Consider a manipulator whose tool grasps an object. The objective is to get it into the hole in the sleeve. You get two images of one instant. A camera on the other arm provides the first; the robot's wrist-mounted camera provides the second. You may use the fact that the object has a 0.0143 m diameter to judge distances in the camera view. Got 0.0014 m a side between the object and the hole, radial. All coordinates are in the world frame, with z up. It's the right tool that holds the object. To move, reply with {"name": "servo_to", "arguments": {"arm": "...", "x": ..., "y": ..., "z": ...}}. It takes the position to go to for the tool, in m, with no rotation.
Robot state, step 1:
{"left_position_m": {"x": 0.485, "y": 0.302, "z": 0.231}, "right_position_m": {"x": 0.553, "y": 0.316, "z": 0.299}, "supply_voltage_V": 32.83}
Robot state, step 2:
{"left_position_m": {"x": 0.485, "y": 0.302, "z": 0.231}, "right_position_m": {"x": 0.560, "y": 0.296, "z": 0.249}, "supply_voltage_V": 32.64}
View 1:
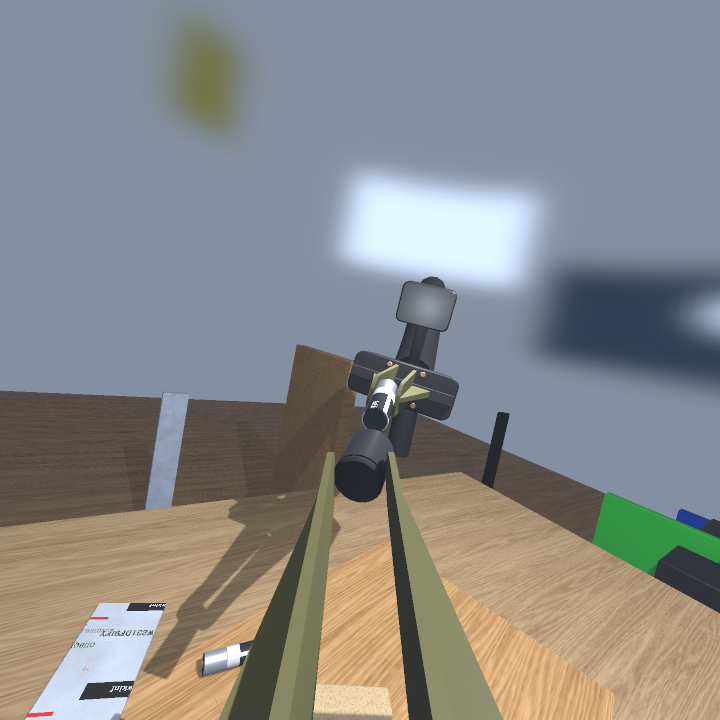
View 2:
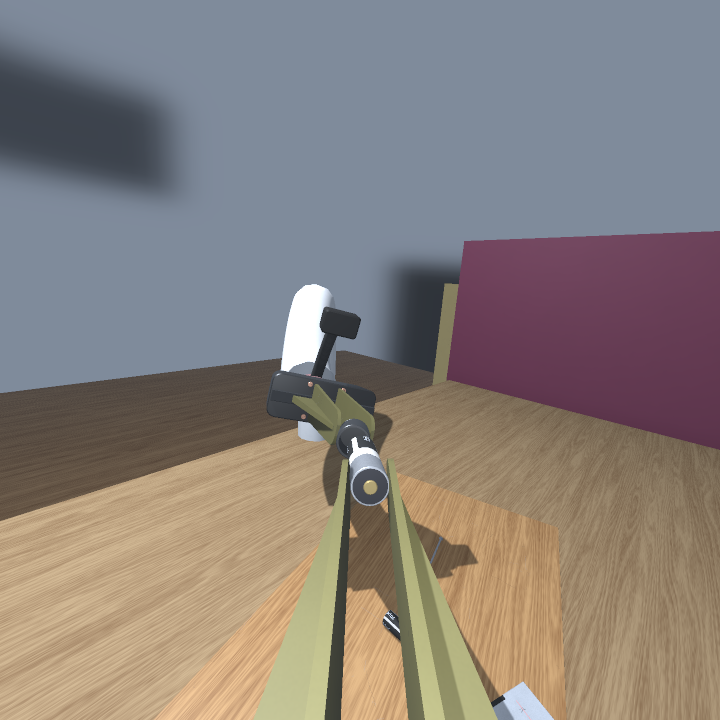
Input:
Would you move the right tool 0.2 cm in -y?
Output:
{"name": "servo_to", "arguments": {"arm": "right", "x": 0.560, "y": 0.294, "z": 0.249}}
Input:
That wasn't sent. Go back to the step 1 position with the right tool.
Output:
{"name": "servo_to", "arguments": {"arm": "right", "x": 0.553, "y": 0.316, "z": 0.299}}
